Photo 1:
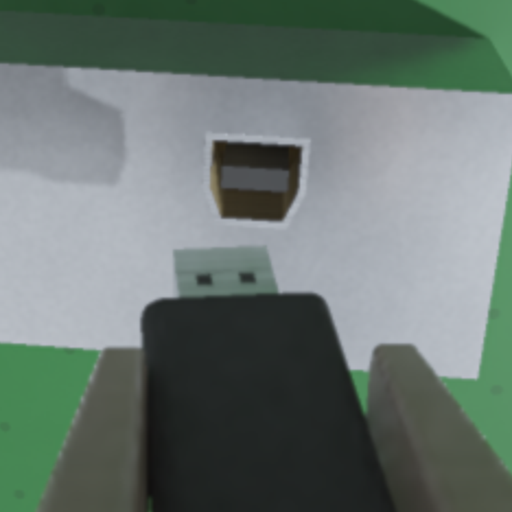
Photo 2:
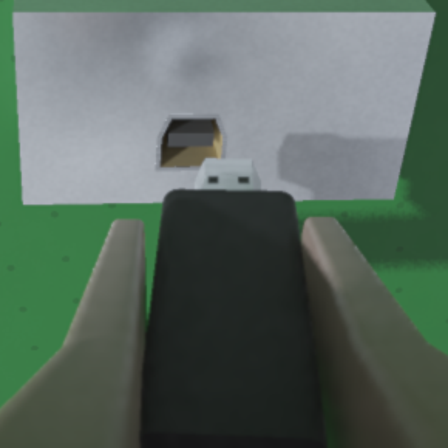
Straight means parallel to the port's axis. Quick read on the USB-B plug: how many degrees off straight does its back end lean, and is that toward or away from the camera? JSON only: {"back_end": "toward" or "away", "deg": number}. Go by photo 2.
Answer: {"back_end": "toward", "deg": 8}
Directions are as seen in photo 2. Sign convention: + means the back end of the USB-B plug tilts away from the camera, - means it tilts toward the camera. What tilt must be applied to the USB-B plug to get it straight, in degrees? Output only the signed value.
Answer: +8
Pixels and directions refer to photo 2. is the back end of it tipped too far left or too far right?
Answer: left
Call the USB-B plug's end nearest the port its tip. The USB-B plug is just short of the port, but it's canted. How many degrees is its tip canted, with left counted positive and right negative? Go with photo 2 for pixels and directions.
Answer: -7°
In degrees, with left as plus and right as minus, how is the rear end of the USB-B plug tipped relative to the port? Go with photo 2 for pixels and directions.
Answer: +7°
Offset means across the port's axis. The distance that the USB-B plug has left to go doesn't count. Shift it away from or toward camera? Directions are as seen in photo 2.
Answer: Away
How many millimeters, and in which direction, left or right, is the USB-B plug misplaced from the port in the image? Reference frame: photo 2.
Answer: 3 mm, right
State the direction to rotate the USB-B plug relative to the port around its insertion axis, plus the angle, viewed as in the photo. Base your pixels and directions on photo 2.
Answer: clockwise, 3°
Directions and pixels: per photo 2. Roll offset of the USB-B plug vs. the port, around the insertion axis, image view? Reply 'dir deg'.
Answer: ccw 3
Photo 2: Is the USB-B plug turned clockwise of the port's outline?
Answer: No.
